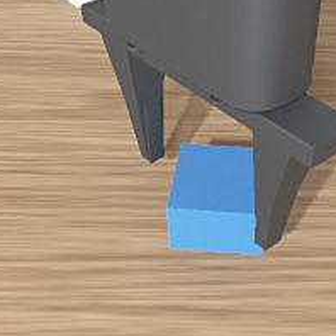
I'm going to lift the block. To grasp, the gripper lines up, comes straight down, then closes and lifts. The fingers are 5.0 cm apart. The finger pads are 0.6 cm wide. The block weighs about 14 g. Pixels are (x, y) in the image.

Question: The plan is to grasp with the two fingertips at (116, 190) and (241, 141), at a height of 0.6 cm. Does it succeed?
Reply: No
